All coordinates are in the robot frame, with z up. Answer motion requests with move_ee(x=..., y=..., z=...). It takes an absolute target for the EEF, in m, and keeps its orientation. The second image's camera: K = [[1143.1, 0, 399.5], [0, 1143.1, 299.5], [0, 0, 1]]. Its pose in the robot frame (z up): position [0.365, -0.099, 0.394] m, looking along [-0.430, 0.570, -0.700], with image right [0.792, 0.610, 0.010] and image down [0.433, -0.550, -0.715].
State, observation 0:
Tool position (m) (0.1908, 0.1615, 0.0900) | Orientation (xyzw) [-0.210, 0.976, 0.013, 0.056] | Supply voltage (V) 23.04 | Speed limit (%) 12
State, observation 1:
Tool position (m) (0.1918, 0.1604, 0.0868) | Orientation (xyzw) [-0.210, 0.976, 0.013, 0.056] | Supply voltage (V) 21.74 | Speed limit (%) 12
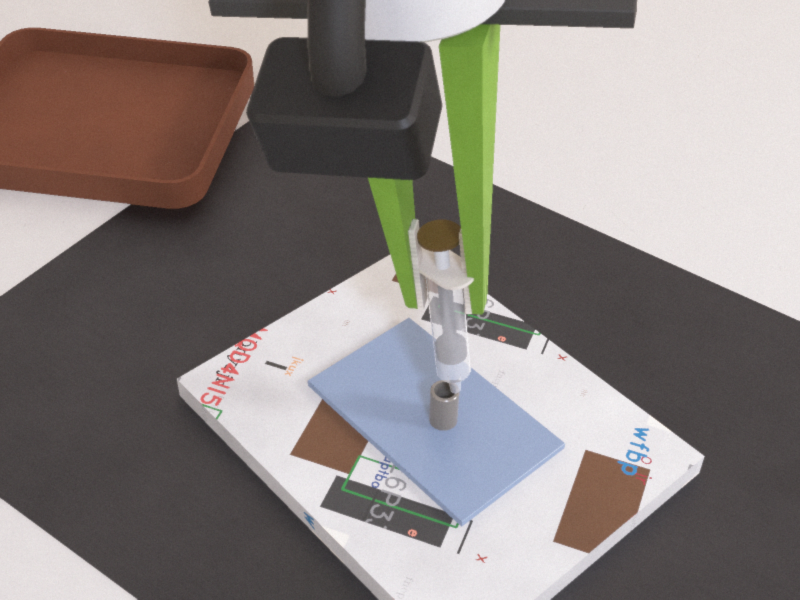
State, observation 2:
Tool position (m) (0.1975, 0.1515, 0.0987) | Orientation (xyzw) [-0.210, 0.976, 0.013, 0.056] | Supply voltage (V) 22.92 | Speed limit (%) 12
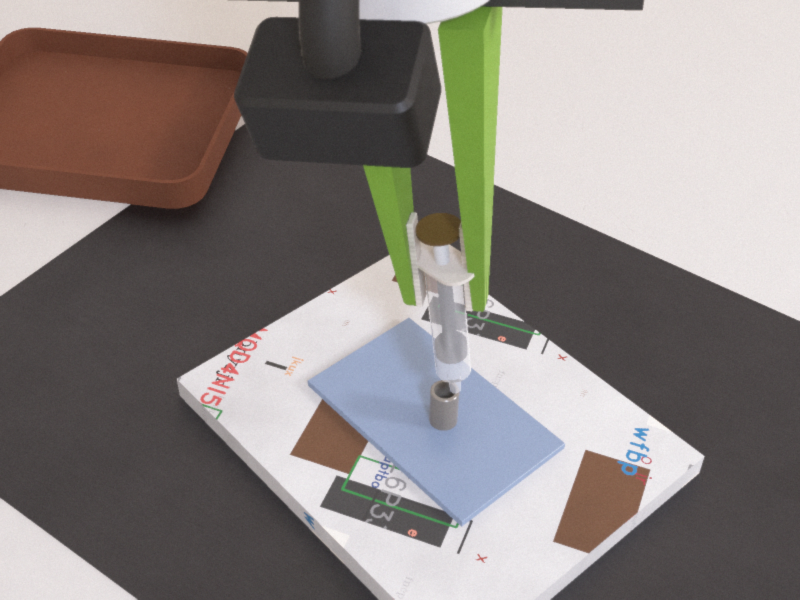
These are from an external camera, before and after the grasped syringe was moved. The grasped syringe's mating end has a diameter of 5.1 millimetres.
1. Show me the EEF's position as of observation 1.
(0.1918, 0.1604, 0.0868)
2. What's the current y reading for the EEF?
0.1515 m
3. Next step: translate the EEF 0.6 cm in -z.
move_ee(x=0.1975, y=0.1515, z=0.0927)
